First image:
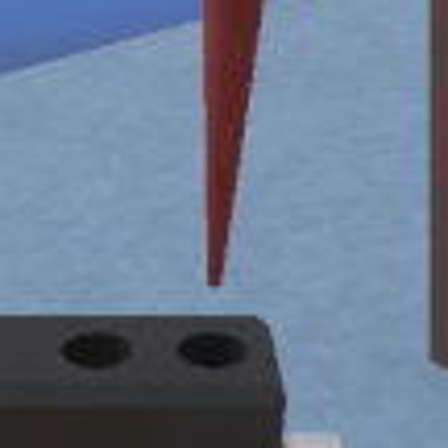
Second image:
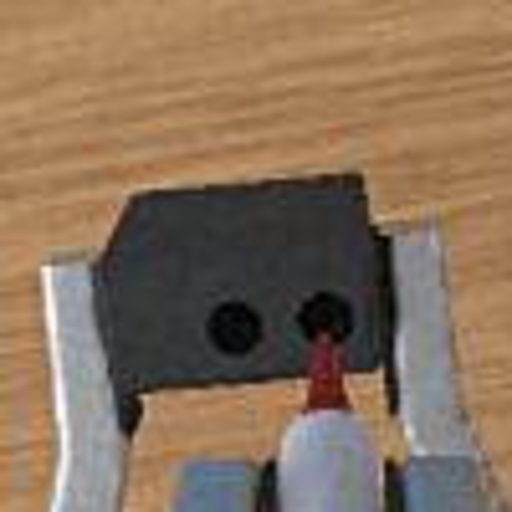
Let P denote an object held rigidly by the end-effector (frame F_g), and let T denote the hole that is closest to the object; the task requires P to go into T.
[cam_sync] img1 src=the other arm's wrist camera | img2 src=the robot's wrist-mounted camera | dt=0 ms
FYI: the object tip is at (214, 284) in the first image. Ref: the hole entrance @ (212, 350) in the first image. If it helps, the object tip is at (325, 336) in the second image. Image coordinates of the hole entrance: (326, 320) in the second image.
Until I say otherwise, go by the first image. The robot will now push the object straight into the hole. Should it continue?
Yes. It's lined up and straight, so push it straight in.
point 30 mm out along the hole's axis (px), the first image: (228, 78)
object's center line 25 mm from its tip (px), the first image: (230, 46)
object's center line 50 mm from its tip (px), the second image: (329, 485)
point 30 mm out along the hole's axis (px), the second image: (327, 394)
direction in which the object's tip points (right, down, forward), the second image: [-0.05, -0.45, 0.89]
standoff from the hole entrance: 8 mm
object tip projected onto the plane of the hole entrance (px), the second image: (324, 319)
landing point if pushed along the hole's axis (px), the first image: (210, 349)
